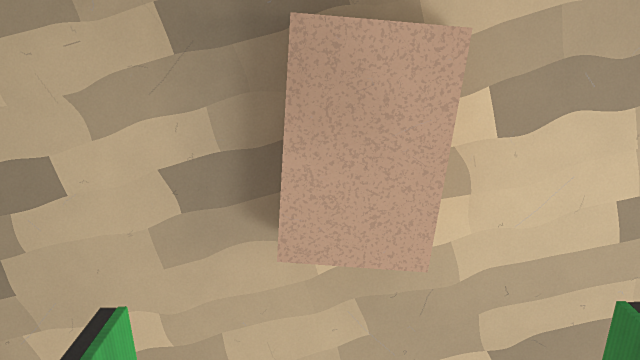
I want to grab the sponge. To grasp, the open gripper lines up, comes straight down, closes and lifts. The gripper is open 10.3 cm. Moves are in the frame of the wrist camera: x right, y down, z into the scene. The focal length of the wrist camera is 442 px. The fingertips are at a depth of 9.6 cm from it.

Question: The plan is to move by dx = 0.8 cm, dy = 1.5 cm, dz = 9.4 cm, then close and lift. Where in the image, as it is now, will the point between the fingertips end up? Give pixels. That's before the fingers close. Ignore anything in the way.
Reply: [363, 293]

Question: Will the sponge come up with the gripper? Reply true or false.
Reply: false
